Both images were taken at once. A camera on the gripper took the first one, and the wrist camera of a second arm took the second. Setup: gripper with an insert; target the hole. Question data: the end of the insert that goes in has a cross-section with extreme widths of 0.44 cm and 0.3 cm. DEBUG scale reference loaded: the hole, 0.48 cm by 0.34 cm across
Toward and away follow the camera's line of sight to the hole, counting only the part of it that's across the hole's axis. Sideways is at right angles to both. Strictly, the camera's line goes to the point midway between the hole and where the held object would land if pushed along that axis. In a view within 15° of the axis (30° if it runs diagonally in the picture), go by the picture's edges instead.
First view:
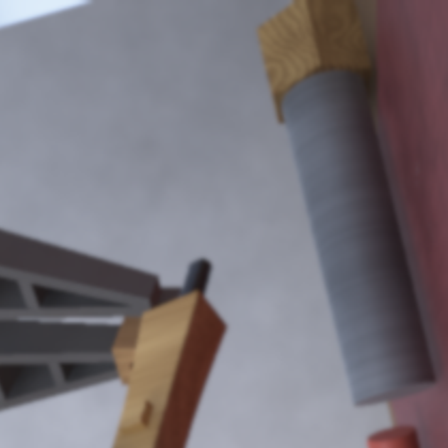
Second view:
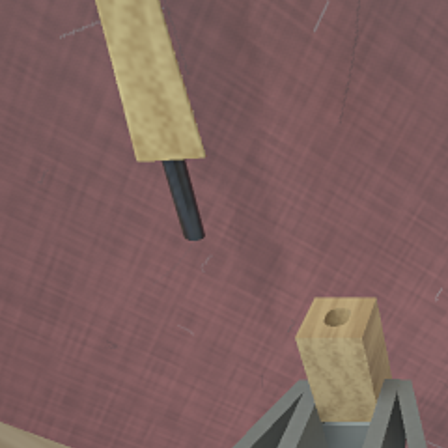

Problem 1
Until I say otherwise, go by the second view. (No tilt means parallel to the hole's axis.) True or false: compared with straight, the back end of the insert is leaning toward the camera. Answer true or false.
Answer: true
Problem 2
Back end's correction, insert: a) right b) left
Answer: b
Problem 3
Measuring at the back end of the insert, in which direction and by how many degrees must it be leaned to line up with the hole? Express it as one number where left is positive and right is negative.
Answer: +5°
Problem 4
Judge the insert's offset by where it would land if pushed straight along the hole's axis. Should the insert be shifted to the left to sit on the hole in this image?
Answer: No
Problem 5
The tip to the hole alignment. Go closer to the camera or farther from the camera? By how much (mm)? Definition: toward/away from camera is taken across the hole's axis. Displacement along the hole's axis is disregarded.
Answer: 25.6 mm closer
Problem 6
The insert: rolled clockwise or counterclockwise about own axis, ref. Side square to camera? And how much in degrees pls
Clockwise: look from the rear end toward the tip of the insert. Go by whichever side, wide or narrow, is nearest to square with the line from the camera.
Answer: 1° clockwise
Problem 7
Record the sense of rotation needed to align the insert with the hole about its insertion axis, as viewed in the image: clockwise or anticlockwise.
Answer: clockwise
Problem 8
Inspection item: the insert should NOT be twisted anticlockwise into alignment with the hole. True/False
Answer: True
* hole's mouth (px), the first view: [141, 367]
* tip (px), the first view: [200, 266]
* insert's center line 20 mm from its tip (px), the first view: [178, 345]
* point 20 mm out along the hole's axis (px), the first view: [120, 432]
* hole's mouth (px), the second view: [337, 316]
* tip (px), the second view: [194, 234]
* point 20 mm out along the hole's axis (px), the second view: [301, 171]
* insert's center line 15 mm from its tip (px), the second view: [166, 134]
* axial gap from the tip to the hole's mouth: 4.4 mm
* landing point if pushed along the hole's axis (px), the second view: [204, 260]
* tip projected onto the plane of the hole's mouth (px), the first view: [204, 253]
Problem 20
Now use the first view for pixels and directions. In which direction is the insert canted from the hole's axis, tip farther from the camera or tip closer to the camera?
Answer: closer
